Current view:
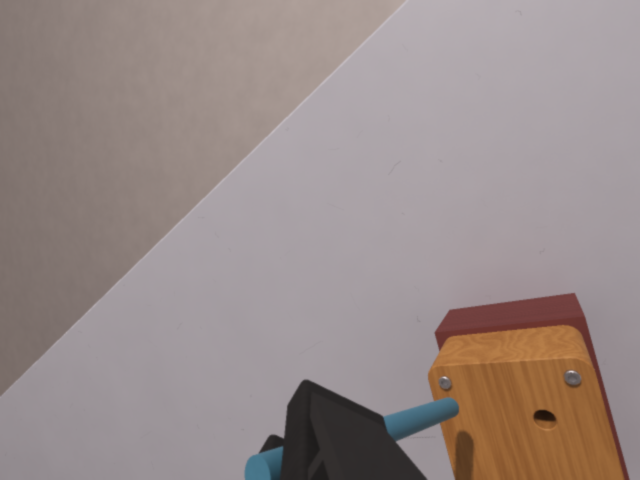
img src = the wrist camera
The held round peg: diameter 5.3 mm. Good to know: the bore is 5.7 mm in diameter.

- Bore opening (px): [544, 420]
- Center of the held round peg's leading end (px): [449, 407]
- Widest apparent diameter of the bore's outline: 24 px
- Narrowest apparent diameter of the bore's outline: 18 px
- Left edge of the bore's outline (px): [533, 416]
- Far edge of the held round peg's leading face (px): [447, 416]
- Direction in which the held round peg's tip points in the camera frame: [0.63, 0.20, 0.75]
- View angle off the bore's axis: 29°
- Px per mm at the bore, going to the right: 4.2
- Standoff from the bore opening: 14.1 mm
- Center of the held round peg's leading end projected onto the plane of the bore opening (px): [458, 384]
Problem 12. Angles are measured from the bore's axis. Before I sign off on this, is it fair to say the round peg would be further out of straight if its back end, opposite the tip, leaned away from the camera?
No
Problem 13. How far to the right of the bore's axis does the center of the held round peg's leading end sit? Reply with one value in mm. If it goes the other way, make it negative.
-24.1
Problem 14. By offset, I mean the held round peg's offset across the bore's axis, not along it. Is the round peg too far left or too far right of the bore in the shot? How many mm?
Left, 24.1 mm
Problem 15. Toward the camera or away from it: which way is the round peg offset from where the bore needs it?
Toward
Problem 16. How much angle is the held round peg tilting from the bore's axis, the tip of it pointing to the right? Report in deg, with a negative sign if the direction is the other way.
13
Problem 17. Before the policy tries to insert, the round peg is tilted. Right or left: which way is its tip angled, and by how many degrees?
Right, 13 degrees
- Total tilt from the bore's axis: 21°
